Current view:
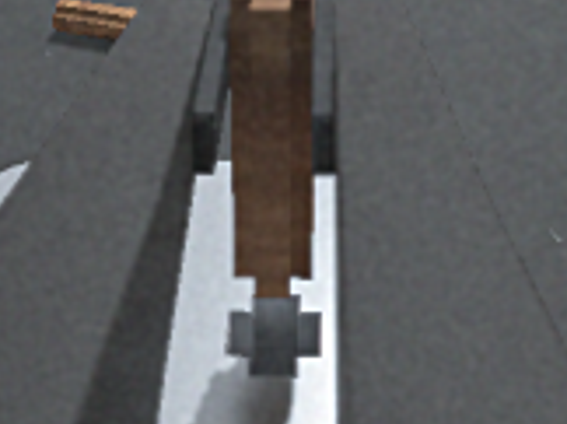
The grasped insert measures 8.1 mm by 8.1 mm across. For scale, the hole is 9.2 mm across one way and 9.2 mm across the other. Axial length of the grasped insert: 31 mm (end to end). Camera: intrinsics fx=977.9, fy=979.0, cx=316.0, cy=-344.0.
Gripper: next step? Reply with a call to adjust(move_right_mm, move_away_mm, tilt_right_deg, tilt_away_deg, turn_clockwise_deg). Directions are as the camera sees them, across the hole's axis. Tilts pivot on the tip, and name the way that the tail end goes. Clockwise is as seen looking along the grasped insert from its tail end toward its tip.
adjust(-0.1, 0.0, 0, 0, 0)
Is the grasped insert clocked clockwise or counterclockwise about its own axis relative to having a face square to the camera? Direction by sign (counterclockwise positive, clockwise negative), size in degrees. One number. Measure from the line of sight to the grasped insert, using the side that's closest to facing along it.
-3
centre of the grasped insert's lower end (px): (274, 264)
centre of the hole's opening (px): (273, 333)
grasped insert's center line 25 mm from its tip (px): (272, 42)
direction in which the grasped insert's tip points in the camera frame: [0.00, 0.98, 0.19]
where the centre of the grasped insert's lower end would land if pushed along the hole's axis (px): (274, 333)
